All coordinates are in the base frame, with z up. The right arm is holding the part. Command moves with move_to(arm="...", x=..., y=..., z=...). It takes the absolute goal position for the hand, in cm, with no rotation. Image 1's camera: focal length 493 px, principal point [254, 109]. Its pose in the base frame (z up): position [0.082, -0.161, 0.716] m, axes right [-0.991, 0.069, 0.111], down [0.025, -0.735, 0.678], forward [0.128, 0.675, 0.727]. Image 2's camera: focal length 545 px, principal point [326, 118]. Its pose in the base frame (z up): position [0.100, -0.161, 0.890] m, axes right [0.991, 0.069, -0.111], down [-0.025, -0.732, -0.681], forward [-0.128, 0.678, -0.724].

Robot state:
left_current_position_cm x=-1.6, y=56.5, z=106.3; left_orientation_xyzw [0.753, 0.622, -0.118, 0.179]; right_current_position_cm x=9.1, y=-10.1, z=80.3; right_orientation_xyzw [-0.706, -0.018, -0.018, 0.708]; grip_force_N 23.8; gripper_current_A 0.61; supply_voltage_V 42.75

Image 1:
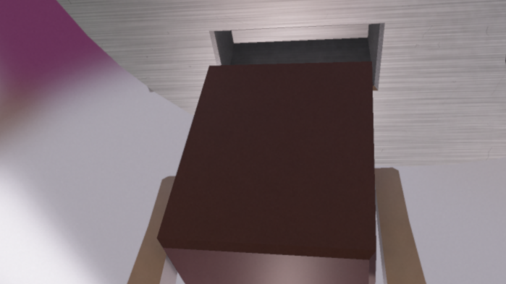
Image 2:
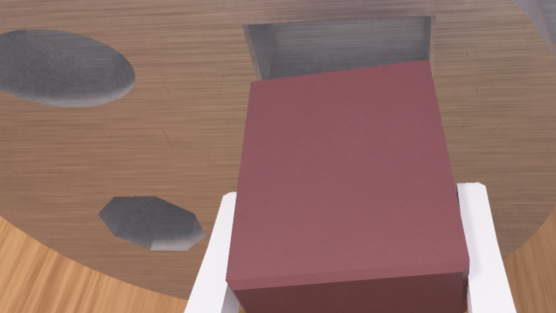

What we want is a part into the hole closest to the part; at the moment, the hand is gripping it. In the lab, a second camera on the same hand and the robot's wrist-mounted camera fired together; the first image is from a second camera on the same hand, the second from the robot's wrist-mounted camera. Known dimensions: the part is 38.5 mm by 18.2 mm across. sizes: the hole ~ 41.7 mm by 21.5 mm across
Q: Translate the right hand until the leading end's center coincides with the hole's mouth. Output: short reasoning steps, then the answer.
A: Now at x=9.1, y=-10.1, z=80.3
Move by x=-0.1, y=1.1, z=0.1
x: 9.1 - 0.1 = 9.0
y: -10.1 + 1.1 = -9.0
z: 80.3 + 0.1 = 80.4
Answer: move_to(arm="right", x=9.0, y=-9.0, z=80.4)

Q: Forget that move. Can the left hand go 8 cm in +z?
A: move_to(arm="left", x=-1.6, y=56.5, z=114.3)
